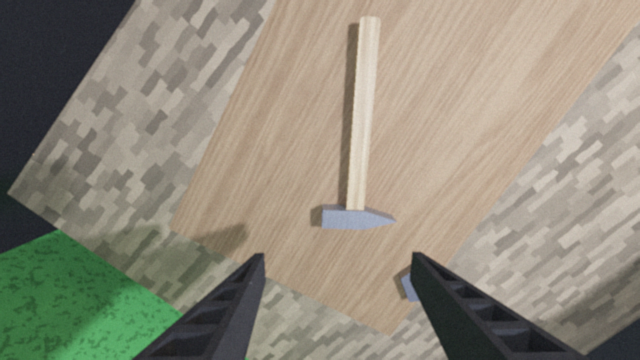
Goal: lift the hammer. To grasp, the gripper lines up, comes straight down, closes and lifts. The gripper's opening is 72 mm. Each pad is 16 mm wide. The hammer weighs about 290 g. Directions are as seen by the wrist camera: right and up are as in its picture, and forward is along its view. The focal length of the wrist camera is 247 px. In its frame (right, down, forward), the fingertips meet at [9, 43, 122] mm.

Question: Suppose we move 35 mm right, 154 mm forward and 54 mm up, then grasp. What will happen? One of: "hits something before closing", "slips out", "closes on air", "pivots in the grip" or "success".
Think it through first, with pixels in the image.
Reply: Open fingertips: [327, 169] and [391, 169]
Their height above the table: 12 mm
Way in: clear.
The fingers overlap it by 4 mm from their tips.
Width at the pads: 20 mm
Once gripped, the pads press on it head-on.
Weight: about 290 g
Center of mass: [352, 205], 43 mm horizontally from the middle of where it's gripped
The pads can hold that.
Answer: success

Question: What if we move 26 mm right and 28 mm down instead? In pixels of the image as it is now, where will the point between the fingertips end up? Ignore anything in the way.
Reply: [389, 322]

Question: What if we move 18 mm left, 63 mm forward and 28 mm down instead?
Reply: [307, 274]

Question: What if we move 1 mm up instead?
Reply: [337, 265]

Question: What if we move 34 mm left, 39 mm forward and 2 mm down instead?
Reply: [281, 249]

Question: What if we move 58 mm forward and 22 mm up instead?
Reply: [331, 208]

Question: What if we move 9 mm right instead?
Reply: [357, 266]

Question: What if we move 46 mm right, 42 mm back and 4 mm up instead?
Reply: [487, 298]

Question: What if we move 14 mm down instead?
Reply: [338, 295]
